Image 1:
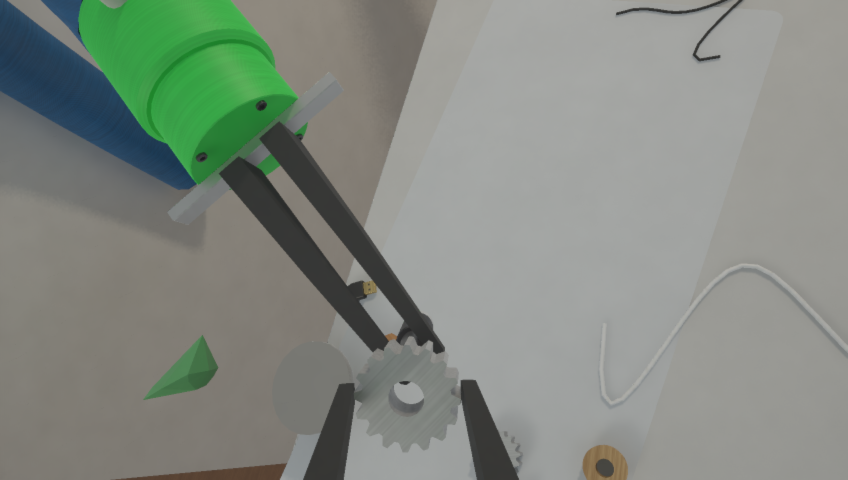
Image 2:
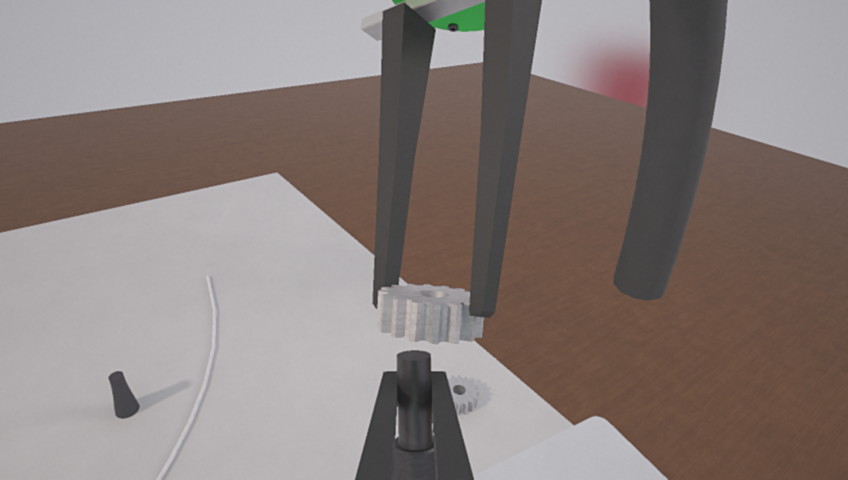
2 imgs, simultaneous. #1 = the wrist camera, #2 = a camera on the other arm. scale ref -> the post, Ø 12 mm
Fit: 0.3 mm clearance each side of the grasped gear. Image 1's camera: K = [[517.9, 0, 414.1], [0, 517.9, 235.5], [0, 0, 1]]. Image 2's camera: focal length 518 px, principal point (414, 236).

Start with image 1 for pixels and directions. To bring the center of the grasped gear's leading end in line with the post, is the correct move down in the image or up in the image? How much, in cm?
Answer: up, 0.91 cm

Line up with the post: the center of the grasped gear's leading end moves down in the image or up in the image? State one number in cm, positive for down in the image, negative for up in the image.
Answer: -0.91

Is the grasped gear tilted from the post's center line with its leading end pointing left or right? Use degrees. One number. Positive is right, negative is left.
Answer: 4.2

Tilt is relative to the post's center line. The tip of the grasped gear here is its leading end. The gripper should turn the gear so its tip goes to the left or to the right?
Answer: So the tip goes to the left.

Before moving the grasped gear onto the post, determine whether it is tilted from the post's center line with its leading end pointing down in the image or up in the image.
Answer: up

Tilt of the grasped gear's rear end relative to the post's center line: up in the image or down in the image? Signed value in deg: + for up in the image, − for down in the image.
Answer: -3.1
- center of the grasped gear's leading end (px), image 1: (410, 387)
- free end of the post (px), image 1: (411, 358)
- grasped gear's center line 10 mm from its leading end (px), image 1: (407, 396)
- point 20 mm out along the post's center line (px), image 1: (408, 370)
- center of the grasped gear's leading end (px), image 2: (429, 329)
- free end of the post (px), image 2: (413, 355)
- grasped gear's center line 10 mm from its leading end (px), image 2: (431, 301)
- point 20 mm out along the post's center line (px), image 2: (412, 297)
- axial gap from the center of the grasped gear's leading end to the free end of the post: 0.72 cm
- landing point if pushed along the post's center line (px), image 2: (429, 348)
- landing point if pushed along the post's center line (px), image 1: (411, 382)
